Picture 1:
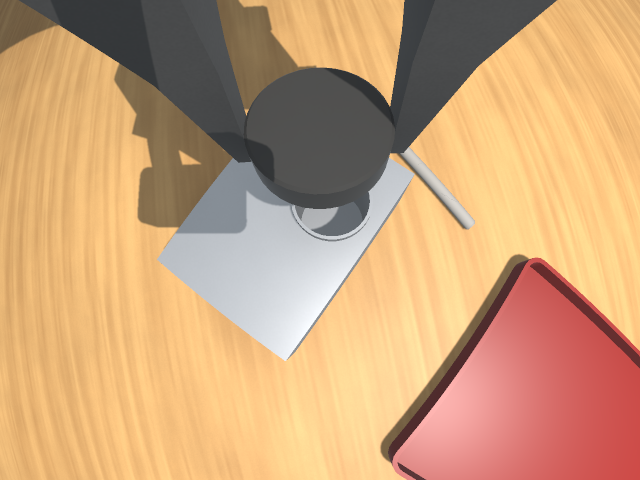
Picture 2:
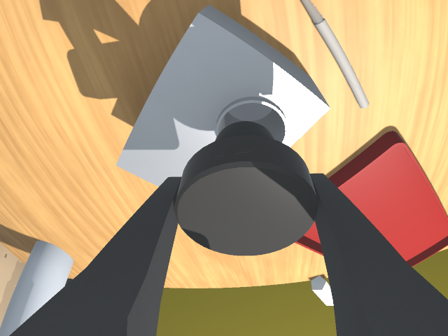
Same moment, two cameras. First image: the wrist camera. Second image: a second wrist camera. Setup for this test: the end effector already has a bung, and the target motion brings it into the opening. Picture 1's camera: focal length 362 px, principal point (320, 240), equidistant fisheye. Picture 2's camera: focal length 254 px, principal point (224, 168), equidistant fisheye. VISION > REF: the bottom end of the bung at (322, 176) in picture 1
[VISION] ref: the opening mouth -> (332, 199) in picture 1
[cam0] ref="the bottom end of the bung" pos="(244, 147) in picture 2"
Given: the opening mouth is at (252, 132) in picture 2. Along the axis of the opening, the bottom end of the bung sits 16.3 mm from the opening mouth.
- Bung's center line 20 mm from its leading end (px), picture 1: (320, 150)
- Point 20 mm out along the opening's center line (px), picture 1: (332, 181)
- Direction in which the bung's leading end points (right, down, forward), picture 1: [0.03, 0.25, 0.97]
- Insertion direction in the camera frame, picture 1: [0.03, 0.21, 0.98]
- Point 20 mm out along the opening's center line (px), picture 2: (254, 160)
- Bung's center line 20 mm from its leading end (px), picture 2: (245, 181)
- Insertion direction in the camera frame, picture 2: [0.05, -0.67, 0.74]
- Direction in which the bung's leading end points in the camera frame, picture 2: [0.05, -0.64, 0.77]
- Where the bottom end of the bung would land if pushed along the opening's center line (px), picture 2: (244, 126)
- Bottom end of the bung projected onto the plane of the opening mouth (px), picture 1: (323, 191)
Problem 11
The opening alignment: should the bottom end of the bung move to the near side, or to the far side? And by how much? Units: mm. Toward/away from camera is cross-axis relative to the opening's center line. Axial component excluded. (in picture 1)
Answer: 4 mm to the near side
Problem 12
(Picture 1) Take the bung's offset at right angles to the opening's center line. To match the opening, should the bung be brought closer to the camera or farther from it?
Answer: Closer
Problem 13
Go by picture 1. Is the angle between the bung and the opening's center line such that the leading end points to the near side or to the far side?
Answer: Near side
